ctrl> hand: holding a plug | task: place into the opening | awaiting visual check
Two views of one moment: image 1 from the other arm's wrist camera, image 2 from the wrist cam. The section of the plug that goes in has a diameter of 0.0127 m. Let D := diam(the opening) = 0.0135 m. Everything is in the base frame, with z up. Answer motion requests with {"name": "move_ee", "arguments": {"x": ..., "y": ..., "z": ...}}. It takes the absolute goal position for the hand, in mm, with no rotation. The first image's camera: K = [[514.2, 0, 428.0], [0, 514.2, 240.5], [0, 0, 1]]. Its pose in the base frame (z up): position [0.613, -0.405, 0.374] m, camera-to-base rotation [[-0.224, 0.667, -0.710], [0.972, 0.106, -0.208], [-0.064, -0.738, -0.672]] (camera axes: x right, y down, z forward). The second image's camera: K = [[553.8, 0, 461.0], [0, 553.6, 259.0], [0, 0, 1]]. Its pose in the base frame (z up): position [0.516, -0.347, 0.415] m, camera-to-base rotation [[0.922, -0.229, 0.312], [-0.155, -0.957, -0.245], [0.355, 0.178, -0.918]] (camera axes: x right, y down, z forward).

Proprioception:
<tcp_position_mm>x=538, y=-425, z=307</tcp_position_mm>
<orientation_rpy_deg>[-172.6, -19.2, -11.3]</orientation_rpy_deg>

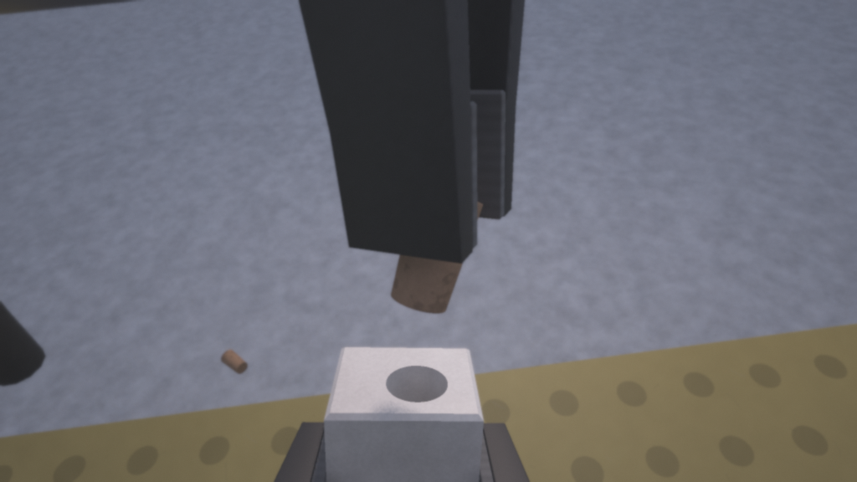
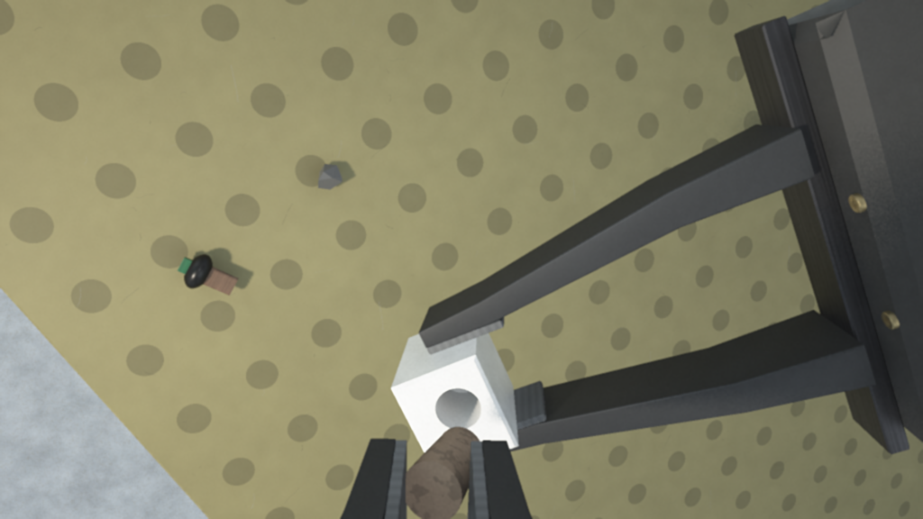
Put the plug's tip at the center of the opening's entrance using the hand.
{"name": "move_ee", "arguments": {"x": 545, "y": -425, "z": 288}}
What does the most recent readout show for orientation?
[-172.6, -19.2, -11.3]
